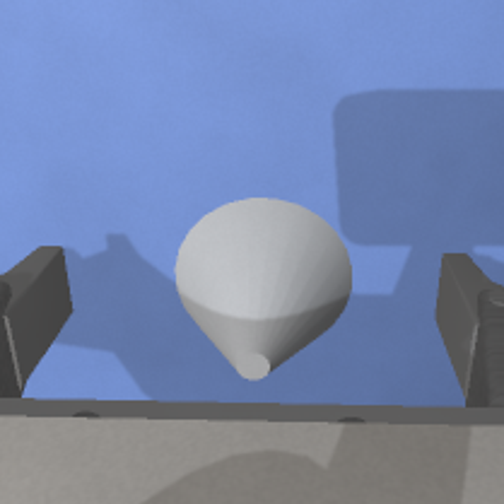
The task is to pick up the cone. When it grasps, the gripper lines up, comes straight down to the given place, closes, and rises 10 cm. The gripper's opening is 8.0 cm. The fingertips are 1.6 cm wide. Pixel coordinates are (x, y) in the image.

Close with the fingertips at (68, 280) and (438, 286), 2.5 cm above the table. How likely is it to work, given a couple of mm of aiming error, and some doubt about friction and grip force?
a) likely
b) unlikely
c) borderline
b
